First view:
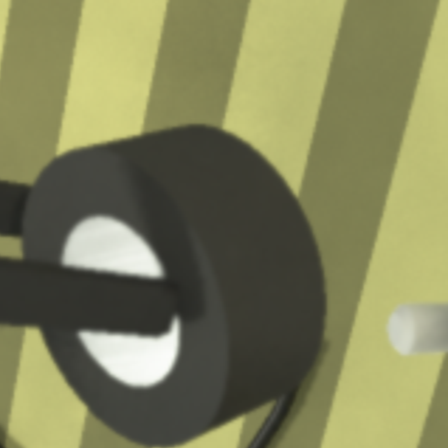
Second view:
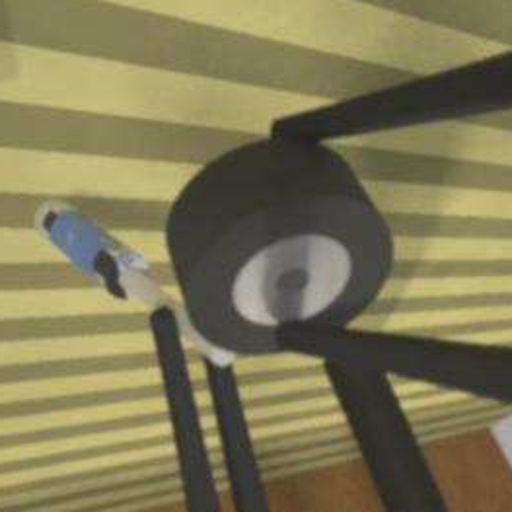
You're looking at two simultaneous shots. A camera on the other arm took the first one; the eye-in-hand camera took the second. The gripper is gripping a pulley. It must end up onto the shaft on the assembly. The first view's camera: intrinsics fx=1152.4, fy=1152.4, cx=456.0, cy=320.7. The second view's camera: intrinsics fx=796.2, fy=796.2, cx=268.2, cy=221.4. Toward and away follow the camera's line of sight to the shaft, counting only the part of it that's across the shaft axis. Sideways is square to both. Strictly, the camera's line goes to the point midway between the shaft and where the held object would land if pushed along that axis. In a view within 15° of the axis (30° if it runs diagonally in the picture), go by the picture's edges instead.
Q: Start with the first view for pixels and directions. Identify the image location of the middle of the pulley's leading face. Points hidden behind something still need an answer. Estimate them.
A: (223, 266)

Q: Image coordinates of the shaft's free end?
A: (394, 329)

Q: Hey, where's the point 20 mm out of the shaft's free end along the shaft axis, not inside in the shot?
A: (240, 336)

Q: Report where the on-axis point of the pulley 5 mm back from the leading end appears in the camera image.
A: (197, 275)

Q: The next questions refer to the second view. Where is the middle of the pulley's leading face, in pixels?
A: (263, 218)

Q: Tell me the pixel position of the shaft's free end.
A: (227, 354)

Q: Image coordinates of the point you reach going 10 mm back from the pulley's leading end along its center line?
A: (278, 250)

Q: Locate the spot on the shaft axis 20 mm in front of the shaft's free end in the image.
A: (272, 389)

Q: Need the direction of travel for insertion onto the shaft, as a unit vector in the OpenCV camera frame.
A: [-0.51, -0.23, 0.83]

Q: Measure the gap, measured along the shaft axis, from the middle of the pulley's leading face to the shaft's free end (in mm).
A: 12

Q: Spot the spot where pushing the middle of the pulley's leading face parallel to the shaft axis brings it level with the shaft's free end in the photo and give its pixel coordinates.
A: (236, 206)

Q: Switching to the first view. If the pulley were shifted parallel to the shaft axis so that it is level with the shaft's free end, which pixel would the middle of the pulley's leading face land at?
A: (298, 265)

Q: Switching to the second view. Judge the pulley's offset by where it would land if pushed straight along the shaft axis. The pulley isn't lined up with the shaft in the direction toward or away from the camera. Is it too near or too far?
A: Too near

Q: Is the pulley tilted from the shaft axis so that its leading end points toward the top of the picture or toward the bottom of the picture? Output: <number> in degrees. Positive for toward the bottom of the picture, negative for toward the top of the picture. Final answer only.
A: -27

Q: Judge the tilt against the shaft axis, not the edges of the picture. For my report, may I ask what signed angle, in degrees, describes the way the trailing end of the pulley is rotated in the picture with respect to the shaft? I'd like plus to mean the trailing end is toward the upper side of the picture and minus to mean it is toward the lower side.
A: -27°
